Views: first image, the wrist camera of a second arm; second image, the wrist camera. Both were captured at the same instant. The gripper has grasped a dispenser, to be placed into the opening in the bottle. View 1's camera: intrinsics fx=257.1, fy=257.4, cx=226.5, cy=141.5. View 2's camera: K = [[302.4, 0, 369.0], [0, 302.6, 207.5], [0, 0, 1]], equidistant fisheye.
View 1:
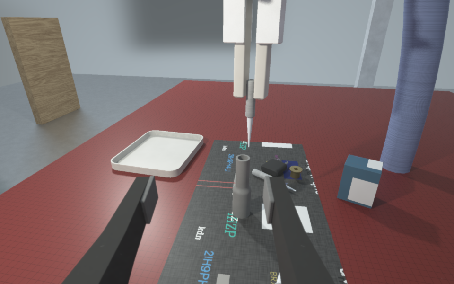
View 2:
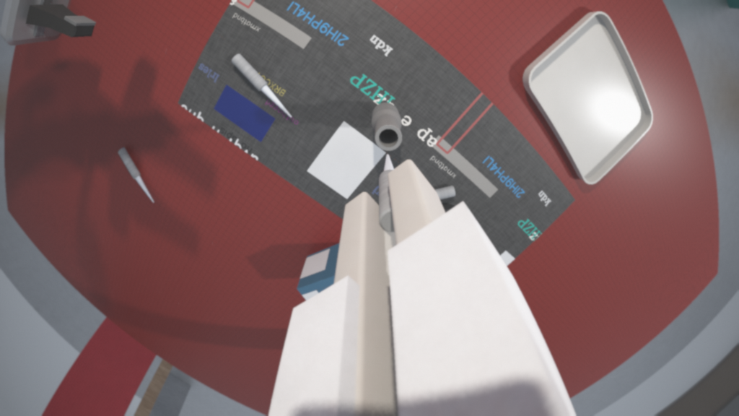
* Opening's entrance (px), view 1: (243, 157)
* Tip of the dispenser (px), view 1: (248, 146)
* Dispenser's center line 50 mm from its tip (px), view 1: (250, 110)
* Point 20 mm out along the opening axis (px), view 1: (243, 144)
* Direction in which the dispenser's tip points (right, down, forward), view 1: [0.00, 0.90, 0.43]
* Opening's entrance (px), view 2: (388, 138)
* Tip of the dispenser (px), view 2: (387, 155)
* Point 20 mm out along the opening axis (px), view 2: (389, 145)
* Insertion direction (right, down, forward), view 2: [0.03, -0.46, 0.89]
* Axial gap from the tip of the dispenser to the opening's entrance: 14.4 mm
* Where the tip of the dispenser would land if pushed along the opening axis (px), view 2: (387, 149)
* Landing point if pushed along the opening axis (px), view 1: (248, 156)
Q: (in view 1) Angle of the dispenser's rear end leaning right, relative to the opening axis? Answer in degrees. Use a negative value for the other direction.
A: 0
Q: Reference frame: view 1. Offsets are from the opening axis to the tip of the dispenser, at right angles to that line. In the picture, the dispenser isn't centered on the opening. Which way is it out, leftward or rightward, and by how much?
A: Rightward, 7.3 mm
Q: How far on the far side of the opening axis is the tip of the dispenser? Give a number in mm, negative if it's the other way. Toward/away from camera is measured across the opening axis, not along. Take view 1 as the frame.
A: 4.2
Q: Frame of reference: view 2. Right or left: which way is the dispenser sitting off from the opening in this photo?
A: left
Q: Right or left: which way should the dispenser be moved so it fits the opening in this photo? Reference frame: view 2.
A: right
